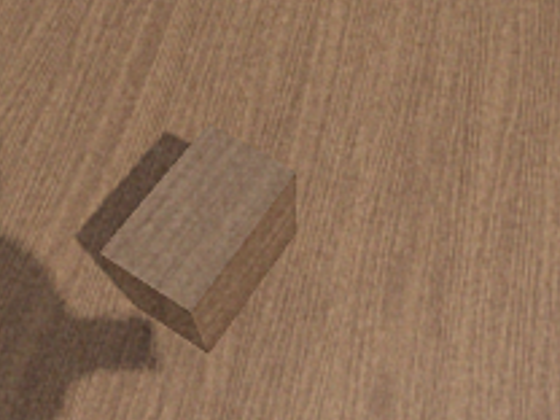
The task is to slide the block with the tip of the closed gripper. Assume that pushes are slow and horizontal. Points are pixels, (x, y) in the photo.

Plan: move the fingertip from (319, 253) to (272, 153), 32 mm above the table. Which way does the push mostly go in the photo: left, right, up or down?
up

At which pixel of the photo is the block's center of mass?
(209, 242)

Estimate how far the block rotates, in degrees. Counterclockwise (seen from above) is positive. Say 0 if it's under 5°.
29
